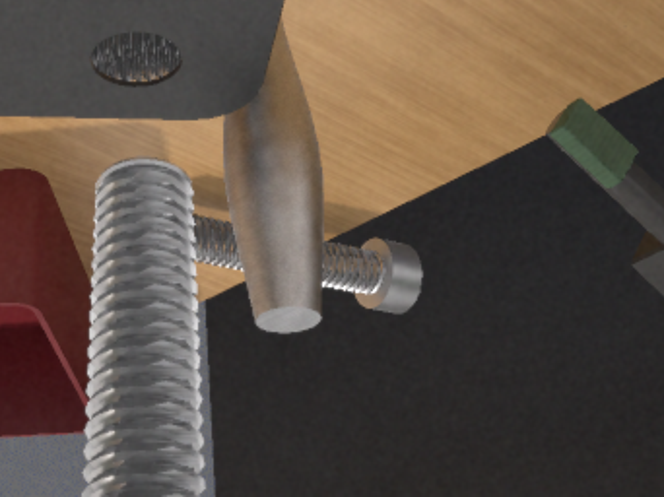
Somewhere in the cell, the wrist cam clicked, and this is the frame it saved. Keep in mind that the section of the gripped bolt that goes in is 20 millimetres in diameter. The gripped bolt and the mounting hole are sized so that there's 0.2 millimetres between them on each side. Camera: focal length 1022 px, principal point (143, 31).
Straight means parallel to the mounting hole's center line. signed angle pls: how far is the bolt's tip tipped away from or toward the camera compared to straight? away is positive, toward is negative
+6.8°

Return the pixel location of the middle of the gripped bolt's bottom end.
(144, 183)

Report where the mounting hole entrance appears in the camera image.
(136, 60)

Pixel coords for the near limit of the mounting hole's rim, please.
(136, 31)

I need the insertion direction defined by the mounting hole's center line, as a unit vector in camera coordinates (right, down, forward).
[-0.01, -0.79, 0.62]

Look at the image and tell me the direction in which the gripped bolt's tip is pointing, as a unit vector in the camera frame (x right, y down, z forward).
[0.00, -0.71, 0.71]

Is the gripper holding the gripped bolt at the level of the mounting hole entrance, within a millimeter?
No

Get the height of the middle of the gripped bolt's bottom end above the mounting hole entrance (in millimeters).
31.2

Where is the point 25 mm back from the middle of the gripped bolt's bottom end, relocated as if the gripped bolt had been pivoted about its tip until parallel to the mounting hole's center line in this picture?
(145, 301)

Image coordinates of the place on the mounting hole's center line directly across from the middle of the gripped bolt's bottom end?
(137, 184)

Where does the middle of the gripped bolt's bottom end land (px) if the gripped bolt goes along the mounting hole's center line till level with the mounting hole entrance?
(142, 60)

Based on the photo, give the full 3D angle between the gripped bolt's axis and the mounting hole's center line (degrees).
6.8
